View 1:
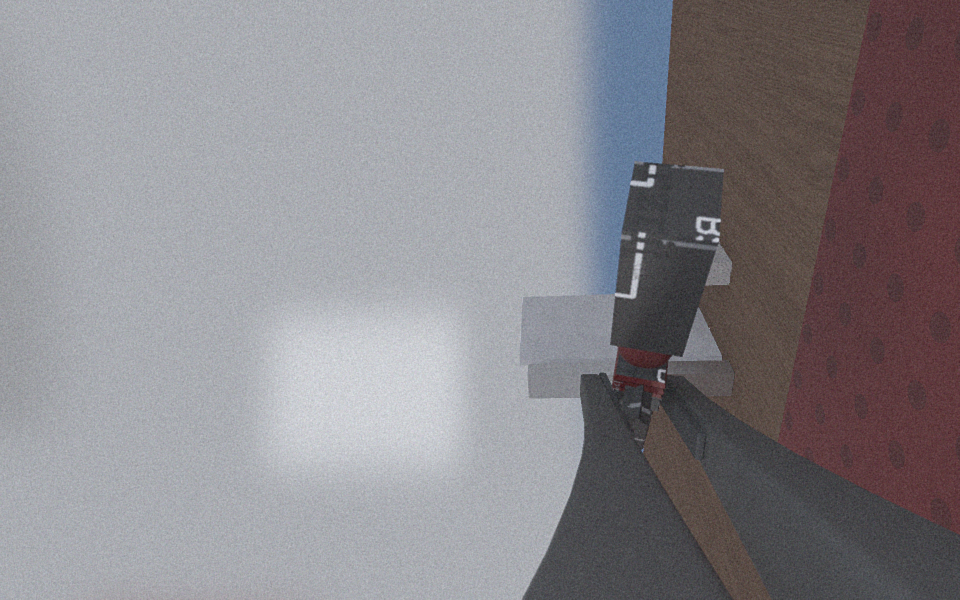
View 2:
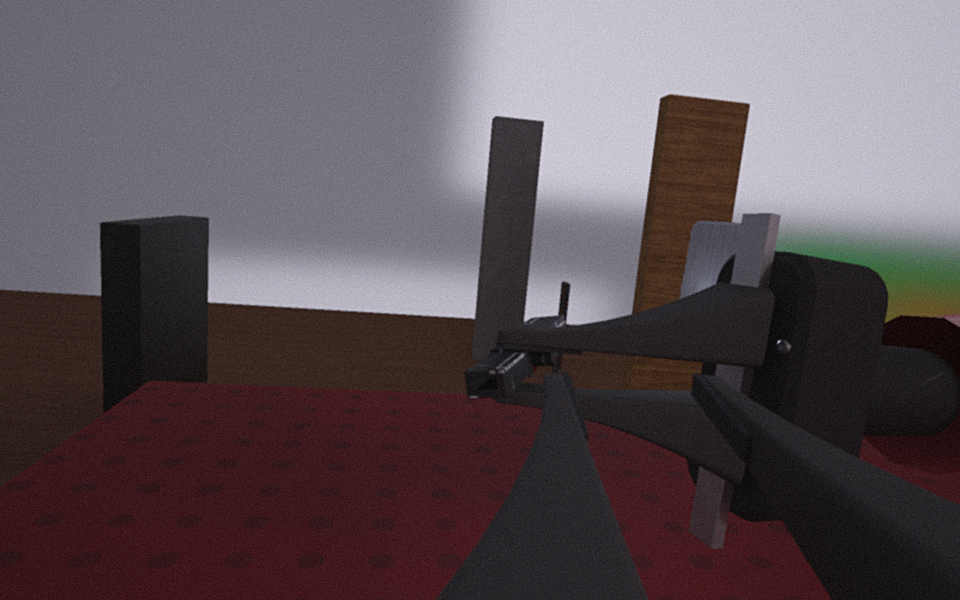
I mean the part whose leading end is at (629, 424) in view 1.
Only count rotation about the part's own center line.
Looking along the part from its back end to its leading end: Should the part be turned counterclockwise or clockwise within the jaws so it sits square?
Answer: Counterclockwise
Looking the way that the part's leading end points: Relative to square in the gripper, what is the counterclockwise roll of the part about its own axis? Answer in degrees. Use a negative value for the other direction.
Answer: -14
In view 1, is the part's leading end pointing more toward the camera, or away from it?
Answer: Away
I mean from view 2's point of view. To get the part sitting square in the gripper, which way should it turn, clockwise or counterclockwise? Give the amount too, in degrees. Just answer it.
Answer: Clockwise, 14°
